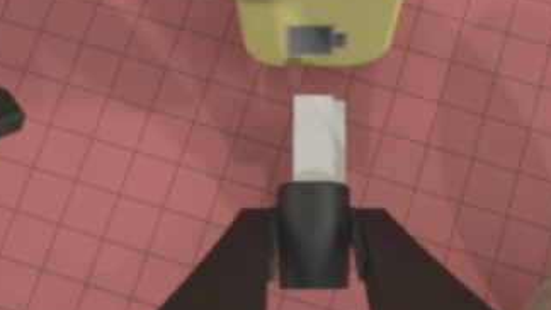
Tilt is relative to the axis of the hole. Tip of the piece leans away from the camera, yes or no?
No
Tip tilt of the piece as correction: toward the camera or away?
As correction, the tip should be tilted 4.0° away from the camera.
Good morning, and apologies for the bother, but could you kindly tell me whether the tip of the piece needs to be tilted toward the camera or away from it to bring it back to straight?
Away
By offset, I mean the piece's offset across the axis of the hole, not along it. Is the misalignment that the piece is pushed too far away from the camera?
Yes
